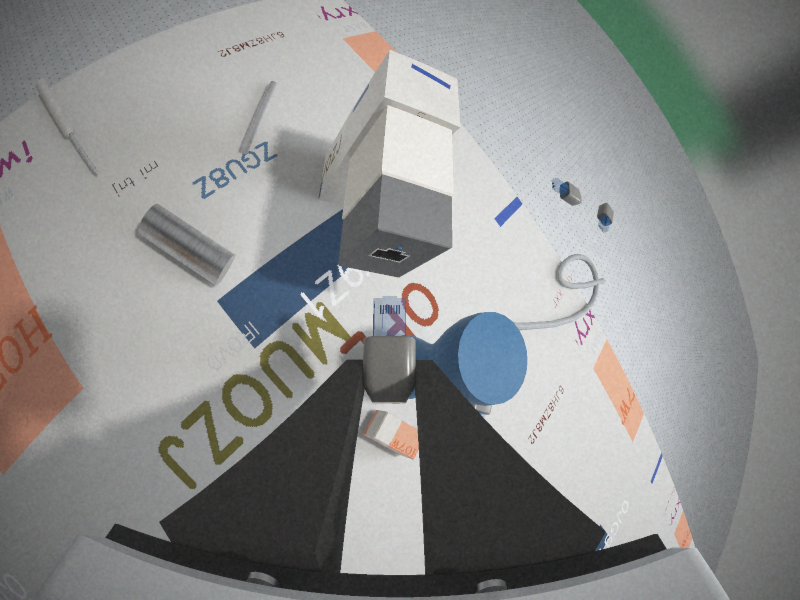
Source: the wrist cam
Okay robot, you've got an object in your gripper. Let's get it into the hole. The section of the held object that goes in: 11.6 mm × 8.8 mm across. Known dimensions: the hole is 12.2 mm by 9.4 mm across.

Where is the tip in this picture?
(389,300)
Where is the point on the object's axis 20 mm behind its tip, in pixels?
(389,353)
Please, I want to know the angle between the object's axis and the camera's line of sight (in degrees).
70
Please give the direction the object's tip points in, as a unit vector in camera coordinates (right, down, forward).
[0.00, -0.94, 0.34]
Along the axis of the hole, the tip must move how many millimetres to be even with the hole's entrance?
17.3 mm
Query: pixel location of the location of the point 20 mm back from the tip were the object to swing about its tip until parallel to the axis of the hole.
(387,354)
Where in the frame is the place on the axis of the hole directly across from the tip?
(386,299)
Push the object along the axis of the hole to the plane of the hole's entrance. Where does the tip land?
(392,257)
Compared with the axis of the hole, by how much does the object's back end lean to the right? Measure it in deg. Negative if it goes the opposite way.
+2
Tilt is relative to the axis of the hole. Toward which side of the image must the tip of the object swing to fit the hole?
Right
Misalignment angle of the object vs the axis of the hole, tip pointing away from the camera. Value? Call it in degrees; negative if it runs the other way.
+5
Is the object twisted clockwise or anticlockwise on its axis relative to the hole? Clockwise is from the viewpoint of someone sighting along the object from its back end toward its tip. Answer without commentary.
anticlockwise
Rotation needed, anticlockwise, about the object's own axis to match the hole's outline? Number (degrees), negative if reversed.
-27
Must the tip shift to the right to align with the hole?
no
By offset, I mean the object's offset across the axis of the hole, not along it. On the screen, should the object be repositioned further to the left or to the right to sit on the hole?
It should be repositioned further to the left.
